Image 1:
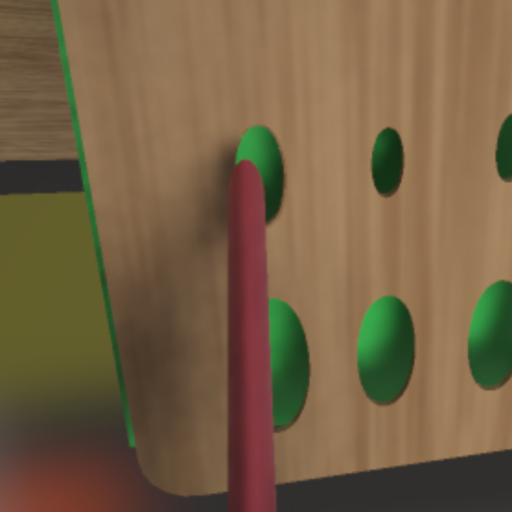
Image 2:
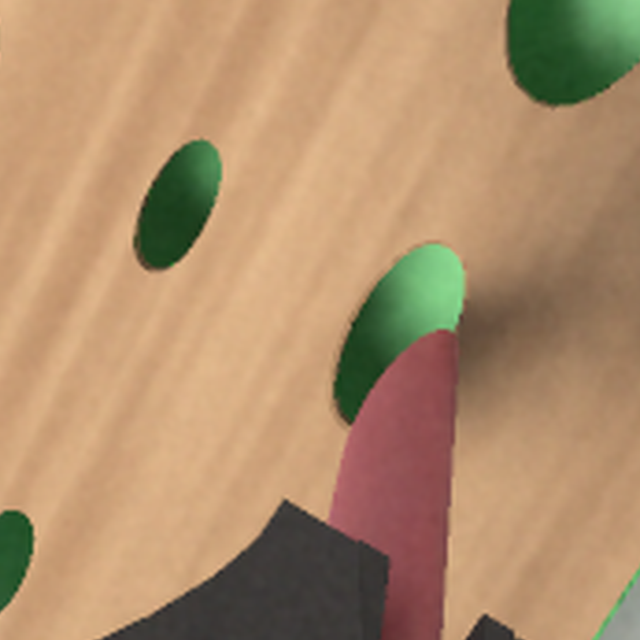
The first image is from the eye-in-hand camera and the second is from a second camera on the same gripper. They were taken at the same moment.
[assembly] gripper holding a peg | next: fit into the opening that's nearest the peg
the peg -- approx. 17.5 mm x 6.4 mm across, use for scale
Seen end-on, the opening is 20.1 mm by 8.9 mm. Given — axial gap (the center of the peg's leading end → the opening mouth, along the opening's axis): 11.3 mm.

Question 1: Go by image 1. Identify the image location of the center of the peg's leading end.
(246, 202)
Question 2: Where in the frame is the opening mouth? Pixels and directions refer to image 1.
(260, 178)
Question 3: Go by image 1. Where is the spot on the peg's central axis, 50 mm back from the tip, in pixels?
(250, 413)
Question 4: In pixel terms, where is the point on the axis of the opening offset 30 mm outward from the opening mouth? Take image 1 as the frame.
(288, 262)
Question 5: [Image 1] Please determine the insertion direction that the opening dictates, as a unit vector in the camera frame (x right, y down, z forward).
[-0.17, -0.61, 0.77]
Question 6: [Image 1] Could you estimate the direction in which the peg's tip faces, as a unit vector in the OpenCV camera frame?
[-0.04, -0.73, 0.68]
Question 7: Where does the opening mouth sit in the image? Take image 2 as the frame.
(397, 339)
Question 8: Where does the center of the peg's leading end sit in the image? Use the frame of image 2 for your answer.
(399, 413)
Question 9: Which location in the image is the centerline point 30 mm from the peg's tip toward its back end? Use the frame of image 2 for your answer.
(385, 509)
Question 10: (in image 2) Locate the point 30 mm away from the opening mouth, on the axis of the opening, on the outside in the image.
(314, 439)
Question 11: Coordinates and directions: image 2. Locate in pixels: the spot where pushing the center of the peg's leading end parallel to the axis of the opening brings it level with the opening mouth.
(426, 376)
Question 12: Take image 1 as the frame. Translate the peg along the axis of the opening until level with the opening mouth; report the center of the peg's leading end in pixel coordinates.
(237, 173)
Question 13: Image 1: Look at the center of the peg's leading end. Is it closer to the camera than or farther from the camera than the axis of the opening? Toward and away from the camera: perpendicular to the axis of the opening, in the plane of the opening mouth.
closer
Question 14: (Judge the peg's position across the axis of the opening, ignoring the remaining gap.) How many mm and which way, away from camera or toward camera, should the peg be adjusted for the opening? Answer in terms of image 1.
2.4 mm away from the camera.
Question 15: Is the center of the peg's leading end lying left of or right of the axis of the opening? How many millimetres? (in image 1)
left, 3.7 mm
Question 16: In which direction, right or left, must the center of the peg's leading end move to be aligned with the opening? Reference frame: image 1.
right
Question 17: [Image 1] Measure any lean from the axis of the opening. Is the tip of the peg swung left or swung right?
It's swung right.
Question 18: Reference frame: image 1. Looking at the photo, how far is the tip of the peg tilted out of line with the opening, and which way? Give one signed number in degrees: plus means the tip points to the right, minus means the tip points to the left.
9°
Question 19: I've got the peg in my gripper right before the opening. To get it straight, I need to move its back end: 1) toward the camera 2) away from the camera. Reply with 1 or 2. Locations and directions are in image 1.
1
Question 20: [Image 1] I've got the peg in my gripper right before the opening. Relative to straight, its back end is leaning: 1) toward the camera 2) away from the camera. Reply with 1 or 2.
2
